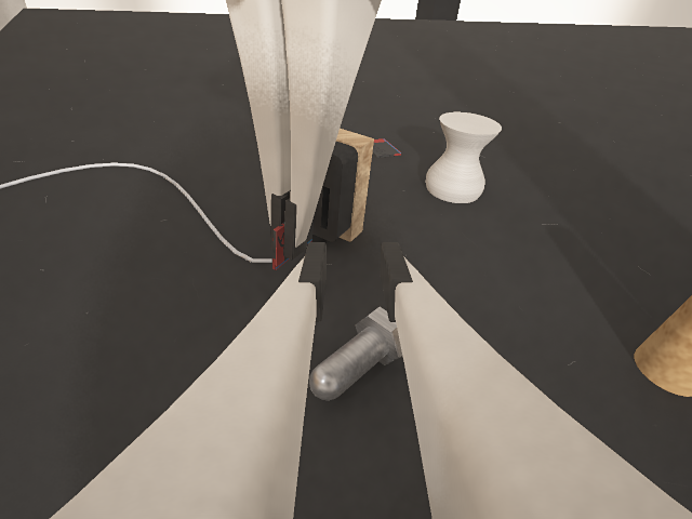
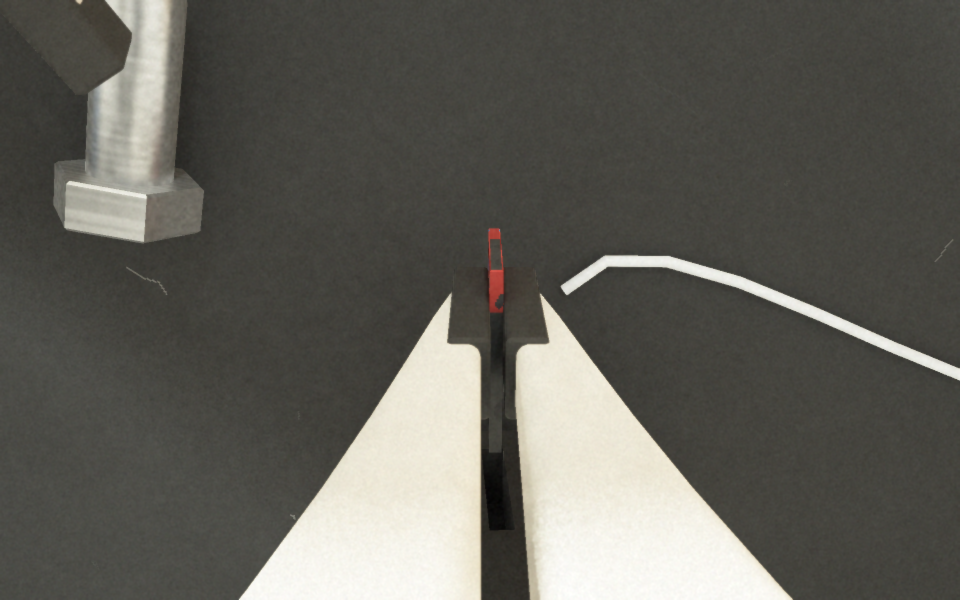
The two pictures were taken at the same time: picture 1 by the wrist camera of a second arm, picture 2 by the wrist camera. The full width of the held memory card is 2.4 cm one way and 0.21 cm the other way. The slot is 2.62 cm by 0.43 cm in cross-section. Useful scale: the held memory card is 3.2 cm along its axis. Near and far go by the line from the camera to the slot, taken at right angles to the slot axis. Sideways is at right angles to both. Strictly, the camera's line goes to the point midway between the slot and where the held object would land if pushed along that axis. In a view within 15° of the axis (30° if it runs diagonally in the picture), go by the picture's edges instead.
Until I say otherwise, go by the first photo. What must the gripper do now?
Roll the held memory card 3° anticlockwise, as seen from its tail end. Move the held memory card 1.8 mm toward the top of the picture and 1.5 mm nearer to the camera. Then guide it straight in.

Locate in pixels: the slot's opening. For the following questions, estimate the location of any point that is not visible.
(325, 208)

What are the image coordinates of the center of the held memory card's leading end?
(312, 222)

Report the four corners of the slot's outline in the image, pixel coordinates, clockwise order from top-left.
(323, 186), (329, 188), (327, 229), (320, 227)

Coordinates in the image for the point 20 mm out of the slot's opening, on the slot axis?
(303, 224)

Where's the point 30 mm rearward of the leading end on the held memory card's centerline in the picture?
(277, 248)

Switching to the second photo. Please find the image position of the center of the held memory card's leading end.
(494, 418)

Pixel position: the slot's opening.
(496, 486)

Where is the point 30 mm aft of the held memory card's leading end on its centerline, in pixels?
(495, 259)

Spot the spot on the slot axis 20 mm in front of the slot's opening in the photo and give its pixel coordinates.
(497, 387)

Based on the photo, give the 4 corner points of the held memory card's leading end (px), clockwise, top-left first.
(487, 388), (498, 388), (501, 453), (489, 453)

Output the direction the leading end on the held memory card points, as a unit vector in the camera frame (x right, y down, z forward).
[0.00, 0.94, 0.35]

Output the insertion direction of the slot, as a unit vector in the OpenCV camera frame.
[0.00, 0.94, 0.35]

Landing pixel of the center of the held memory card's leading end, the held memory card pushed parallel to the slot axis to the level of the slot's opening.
(493, 479)

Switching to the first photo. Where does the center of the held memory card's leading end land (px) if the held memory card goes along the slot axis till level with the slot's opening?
(325, 212)
